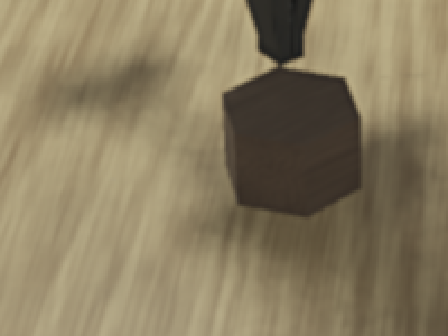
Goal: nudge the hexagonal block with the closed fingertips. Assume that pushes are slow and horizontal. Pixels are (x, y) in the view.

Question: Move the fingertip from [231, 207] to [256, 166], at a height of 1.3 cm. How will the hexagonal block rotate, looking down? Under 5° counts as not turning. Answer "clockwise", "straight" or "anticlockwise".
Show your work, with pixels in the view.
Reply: In the view, it goes mostly up.
The center of mass is at [291, 140]. Projected to the push's height, it's at [292, 151].
The push's line passes left of the center of mass.
Pushing up, left of the center of mass, turns it clockwise.
Answer: clockwise
